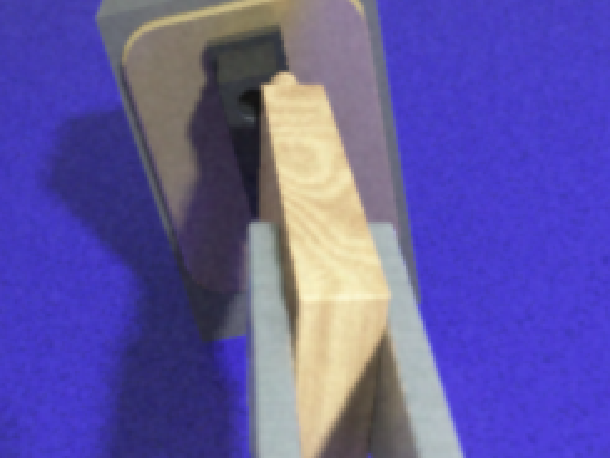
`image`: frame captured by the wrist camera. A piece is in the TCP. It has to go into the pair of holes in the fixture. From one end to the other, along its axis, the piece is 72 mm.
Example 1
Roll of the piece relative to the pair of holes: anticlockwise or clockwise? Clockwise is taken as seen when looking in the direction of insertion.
Clockwise
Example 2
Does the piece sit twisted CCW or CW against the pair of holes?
It sits twisted 13° CW.
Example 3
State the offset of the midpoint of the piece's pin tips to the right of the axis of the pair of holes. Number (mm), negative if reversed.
3.8
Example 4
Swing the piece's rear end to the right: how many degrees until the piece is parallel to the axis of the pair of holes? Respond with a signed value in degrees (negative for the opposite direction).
-2
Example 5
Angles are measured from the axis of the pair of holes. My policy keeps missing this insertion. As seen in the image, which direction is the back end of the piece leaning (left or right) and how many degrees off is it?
Right, 2 degrees
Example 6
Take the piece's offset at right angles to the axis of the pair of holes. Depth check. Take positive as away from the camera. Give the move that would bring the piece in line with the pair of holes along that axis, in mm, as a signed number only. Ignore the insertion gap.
+3.9
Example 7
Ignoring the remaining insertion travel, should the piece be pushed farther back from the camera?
Yes.
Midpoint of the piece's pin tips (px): (281, 130)
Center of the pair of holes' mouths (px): (264, 148)
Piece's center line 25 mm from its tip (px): (294, 197)
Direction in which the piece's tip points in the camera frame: [-0.04, -0.52, 0.85]
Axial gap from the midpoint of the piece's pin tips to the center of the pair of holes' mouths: 0.3 mm
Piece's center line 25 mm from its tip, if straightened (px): (289, 196)
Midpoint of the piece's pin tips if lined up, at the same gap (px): (264, 149)
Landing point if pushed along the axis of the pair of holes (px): (281, 129)
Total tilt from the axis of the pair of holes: 2 degrees
